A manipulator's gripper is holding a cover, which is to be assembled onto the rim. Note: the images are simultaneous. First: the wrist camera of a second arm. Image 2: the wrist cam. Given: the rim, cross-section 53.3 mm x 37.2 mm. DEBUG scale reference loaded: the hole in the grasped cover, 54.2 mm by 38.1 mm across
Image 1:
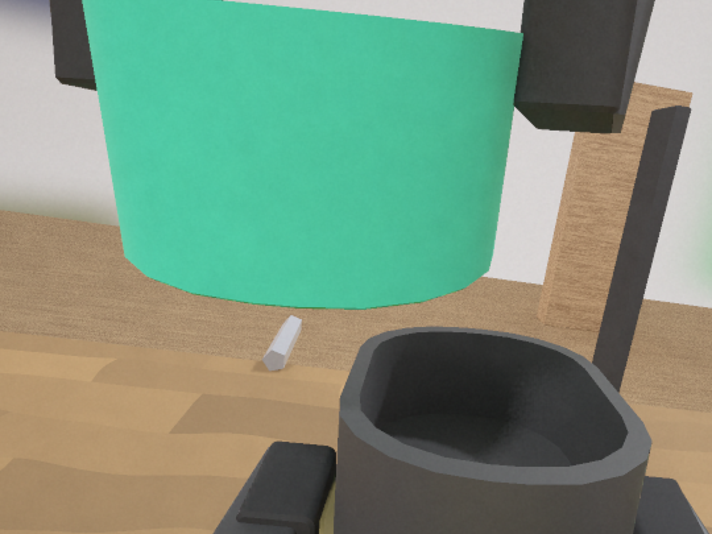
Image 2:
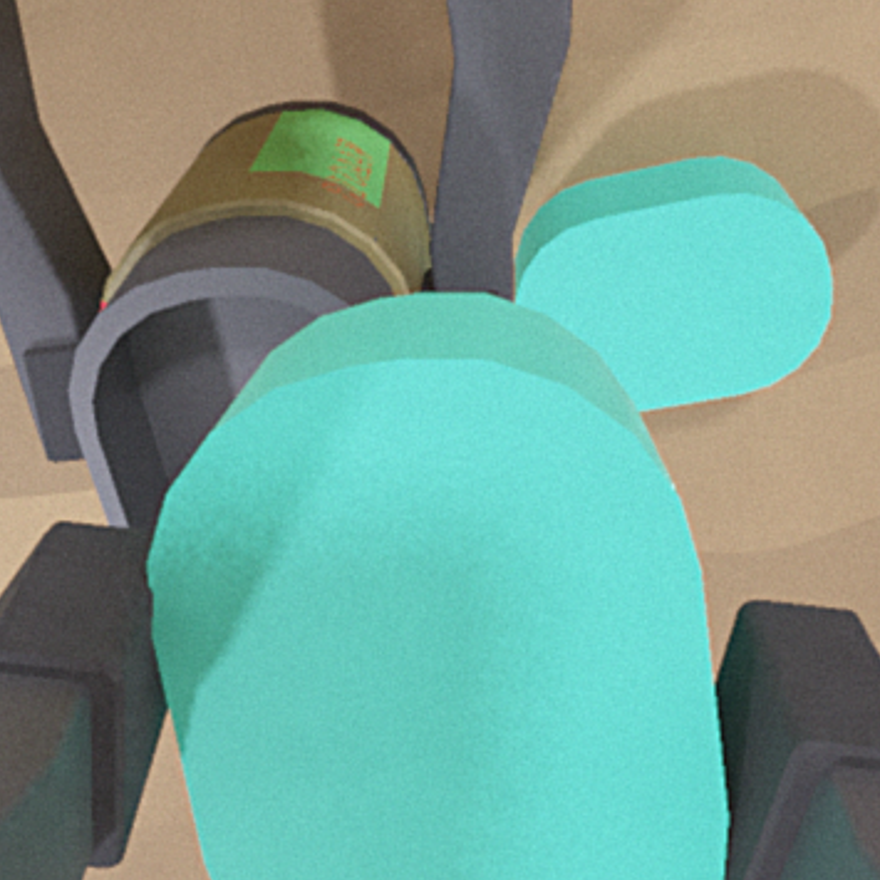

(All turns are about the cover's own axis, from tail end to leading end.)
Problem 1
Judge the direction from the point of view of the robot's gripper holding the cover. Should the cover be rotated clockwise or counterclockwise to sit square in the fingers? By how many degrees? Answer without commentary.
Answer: 16° clockwise
